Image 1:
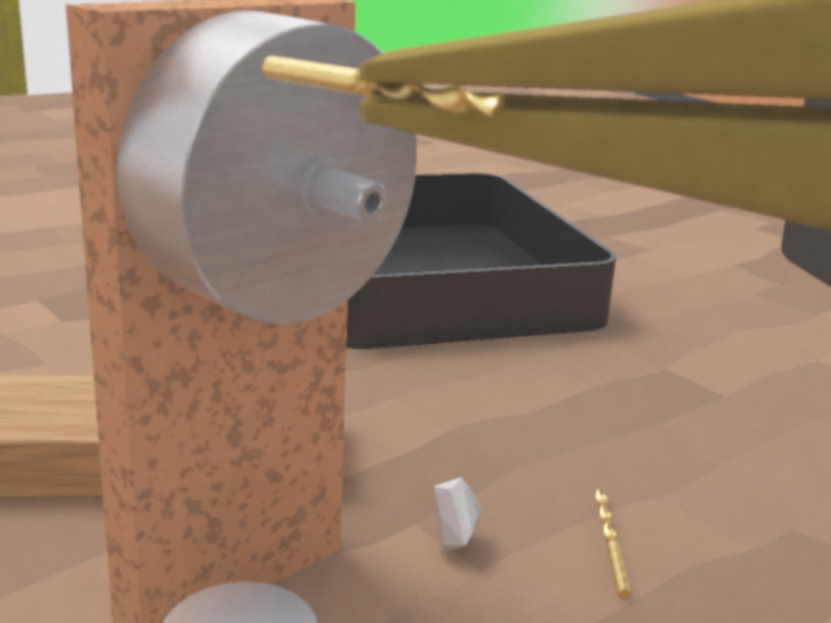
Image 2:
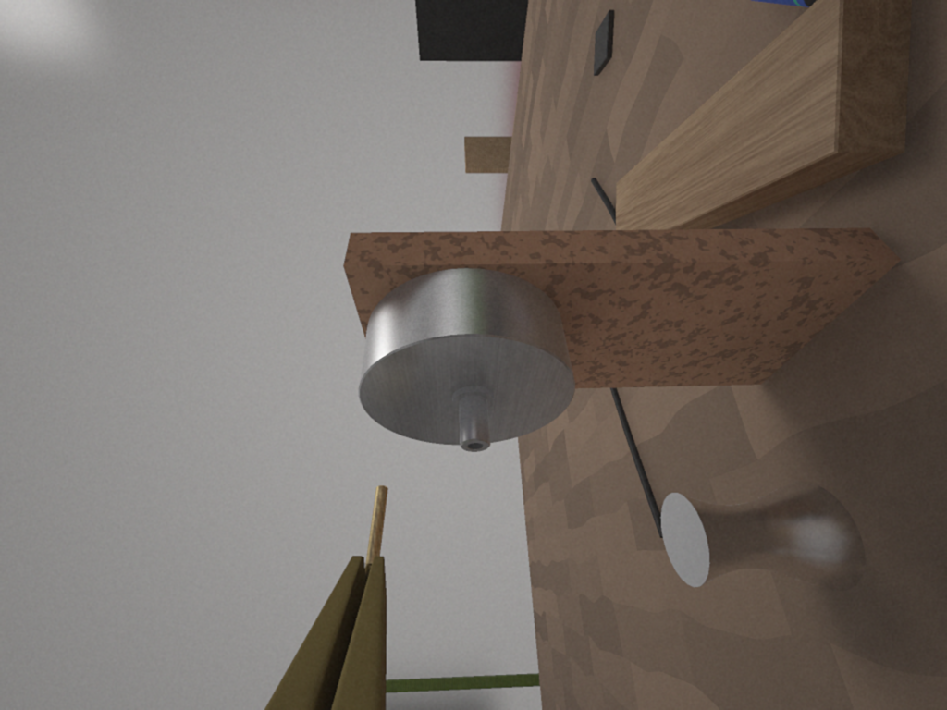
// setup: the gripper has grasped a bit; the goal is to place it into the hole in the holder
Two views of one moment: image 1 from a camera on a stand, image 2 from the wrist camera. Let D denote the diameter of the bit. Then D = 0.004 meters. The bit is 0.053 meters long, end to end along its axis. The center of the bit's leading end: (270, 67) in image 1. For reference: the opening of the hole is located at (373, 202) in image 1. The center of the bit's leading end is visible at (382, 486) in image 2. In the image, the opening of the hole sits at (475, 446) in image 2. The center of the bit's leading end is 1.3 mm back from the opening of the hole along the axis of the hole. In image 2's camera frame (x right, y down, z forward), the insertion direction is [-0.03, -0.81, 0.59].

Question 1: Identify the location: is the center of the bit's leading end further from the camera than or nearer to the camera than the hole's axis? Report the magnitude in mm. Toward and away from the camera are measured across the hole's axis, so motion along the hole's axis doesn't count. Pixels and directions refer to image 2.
30.6 mm further
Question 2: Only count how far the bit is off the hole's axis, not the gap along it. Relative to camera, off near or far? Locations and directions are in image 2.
Far
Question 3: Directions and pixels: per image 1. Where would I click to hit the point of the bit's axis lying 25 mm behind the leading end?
(366, 83)
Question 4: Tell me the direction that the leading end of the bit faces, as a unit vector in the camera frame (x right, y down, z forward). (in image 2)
[0.01, -0.80, 0.60]
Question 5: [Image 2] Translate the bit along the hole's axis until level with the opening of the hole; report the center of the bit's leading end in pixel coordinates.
(382, 483)
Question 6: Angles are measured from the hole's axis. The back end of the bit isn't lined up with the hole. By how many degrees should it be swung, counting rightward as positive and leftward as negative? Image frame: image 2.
+2°
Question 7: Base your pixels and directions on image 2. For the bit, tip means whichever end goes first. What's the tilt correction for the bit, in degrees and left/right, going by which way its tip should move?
2° left
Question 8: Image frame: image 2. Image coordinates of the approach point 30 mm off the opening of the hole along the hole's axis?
(480, 565)
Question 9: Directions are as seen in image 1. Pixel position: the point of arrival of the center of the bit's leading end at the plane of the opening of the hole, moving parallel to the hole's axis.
(265, 66)
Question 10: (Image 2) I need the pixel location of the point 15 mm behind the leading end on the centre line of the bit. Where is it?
(376, 535)
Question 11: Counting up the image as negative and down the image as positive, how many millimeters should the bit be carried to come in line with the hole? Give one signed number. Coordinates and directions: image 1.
+19.3 mm
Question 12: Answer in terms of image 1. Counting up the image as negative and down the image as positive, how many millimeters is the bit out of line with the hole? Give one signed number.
-19.3 mm
